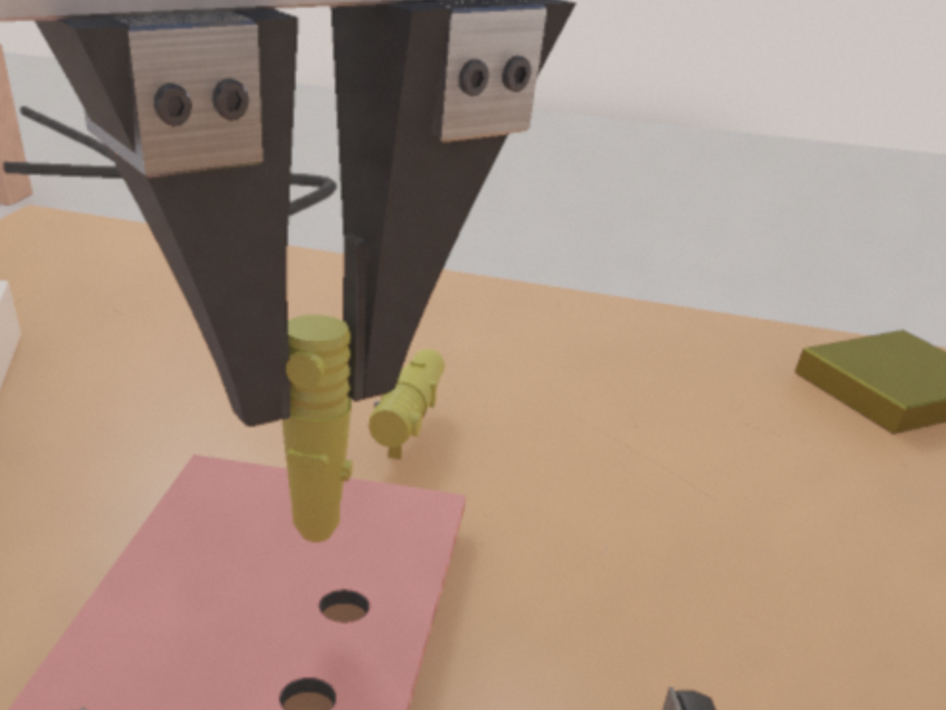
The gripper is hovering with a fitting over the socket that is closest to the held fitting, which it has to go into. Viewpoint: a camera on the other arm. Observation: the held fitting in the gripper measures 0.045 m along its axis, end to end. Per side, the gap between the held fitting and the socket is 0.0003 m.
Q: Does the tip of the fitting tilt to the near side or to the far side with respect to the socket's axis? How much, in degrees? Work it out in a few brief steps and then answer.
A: Tip at (316, 533)
30 mm back along its center line: (315, 403)
If it were straight, that would be at (313, 404)
The difference has a component of 0.6 px to the far side
At about 2.59 px/mm, that's 0.6 / 2.59 = 0.2 mm
Its back end leans asin(0.2 / 30) = 0° that way
Answer: 0°
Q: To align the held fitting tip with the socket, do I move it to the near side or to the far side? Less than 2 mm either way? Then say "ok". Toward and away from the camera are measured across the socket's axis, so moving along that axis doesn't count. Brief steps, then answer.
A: Tip at (316, 533), socket at (344, 605)
Gap along the axis ≈ 16.6 mm
Pushed straight in, it lands at (317, 593)
Its miss has a component of 12.2 px to the far side
Scale that way ≈ 2.93 px/mm
Offset = 12.2 / 2.93 = 4.2 mm
Answer: Near side
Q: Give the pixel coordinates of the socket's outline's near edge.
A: (344, 621)
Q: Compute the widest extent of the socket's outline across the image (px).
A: 48 px
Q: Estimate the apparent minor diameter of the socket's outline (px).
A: 32 px
